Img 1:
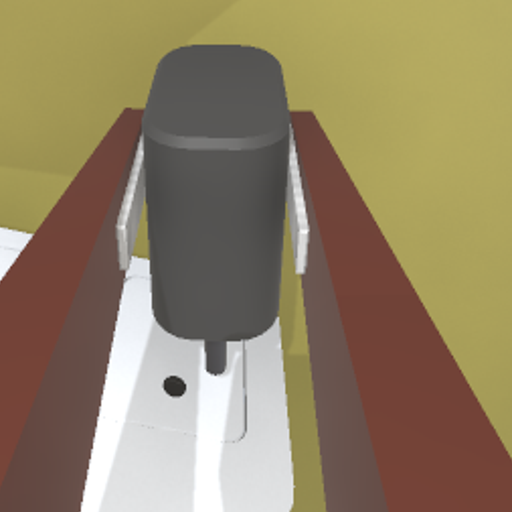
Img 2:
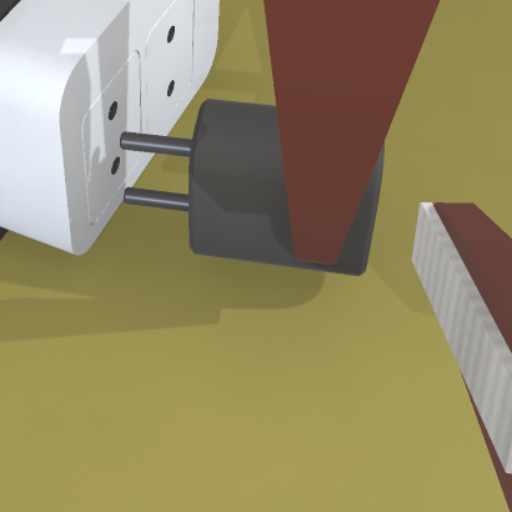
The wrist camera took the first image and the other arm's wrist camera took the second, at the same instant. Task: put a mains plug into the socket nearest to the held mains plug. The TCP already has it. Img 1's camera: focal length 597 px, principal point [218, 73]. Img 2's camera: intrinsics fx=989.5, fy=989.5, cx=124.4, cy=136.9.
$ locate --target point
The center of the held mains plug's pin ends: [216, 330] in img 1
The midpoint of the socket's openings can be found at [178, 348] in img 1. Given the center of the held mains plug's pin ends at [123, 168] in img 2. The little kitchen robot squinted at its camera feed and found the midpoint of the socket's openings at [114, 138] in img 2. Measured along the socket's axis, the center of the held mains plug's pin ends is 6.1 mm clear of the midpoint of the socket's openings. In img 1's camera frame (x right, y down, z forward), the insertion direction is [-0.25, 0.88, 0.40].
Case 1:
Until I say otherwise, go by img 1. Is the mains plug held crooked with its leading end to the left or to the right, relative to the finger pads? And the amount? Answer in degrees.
0°
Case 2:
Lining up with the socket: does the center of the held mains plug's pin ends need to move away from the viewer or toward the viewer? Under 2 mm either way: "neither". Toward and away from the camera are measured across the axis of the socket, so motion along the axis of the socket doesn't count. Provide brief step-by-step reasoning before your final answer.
Img 1: leading end at [216, 330], socket at [178, 348]
Img 2: leading end at [123, 168], socket at [114, 138]
Let g be the gap along the axis, d the offset away from img 1's camera, and s the offset to the right in img 1
s ≈ 6.8 mm
In img 1 it looks 6.0 mm out along the axis: 0.67 g + 0.74 d - 0.03 s = 6.0
In img 2 it looks 4.3 mm out along the axis: 0.93 g + 0.2 d - 0.29 s = 4.3
Solving: g = 6.1 mm, d = 2.8 mm
Answer: toward
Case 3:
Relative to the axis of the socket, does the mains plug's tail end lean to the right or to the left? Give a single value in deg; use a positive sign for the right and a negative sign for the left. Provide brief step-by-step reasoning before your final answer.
Leading end at [216, 330]
50 mm back along its center line: [217, 135]
If it were straight, that would be at [282, 141]
The difference has a component of 63.2 px to the left
At about 5.34 px/mm, that's 63.2 / 5.34 = 11.8 mm
Its tail end leans asin(11.8 / 50) = 14° that way, so its leading end points to the right
Answer: -14
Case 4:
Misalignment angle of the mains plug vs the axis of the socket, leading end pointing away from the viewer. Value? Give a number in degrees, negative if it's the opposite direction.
+4
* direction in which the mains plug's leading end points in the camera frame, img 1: [0.00, 0.91, 0.42]
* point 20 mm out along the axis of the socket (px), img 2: [186, 162]
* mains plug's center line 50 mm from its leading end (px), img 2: [328, 193]
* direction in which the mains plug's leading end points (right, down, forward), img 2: [-0.98, -0.11, 0.19]
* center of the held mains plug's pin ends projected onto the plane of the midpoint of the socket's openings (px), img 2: [101, 161]
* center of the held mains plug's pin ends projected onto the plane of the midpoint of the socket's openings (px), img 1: [210, 349]
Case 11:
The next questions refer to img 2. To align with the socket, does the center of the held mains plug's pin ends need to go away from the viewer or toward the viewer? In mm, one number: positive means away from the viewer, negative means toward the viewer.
+3.8
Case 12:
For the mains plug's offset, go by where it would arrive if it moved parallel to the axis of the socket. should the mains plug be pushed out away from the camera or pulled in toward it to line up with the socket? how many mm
pushed out away from the camera, 3.8 mm
